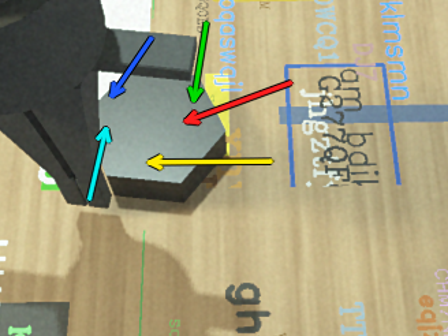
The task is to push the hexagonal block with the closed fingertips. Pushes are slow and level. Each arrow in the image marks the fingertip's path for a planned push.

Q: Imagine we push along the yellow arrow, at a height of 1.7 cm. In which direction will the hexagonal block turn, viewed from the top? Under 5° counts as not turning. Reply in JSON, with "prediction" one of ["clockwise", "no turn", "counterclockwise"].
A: {"prediction": "clockwise"}

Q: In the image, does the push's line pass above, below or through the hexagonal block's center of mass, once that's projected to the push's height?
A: Below it

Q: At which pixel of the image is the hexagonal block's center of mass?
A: (156, 135)

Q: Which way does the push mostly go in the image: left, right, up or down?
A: left

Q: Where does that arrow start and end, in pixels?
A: From (271, 161) to (149, 162)
